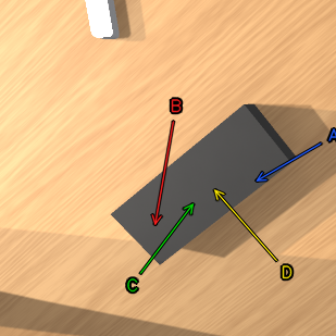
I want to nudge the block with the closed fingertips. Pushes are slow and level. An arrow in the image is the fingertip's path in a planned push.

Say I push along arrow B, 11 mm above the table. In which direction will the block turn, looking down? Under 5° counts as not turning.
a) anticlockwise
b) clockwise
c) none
a
